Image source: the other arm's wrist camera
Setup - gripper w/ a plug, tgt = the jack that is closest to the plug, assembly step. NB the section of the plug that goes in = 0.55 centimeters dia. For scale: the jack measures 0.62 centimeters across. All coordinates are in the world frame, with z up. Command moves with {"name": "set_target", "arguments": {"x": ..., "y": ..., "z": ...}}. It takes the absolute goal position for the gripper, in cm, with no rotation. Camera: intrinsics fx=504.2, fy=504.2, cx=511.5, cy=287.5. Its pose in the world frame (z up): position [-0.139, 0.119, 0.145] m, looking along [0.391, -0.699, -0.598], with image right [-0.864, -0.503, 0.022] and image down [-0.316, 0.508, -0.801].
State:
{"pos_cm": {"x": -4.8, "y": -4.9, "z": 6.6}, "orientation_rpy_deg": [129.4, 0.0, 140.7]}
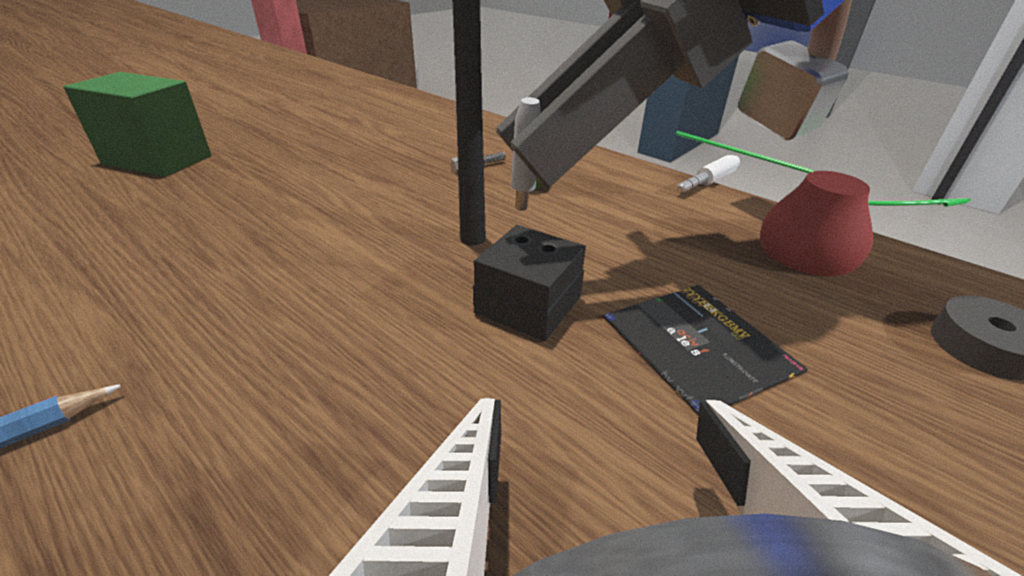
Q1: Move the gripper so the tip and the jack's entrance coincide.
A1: {"name": "set_target", "arguments": {"x": -5.0, "y": -4.7, "z": 5.2}}
